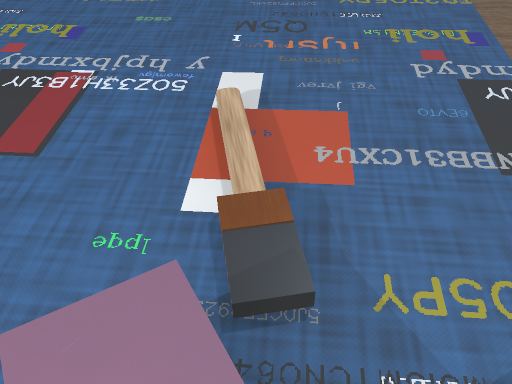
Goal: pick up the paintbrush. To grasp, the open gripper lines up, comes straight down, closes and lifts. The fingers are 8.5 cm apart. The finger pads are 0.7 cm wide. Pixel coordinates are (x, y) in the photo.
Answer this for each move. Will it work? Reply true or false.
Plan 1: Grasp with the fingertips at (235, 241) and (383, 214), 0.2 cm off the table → false
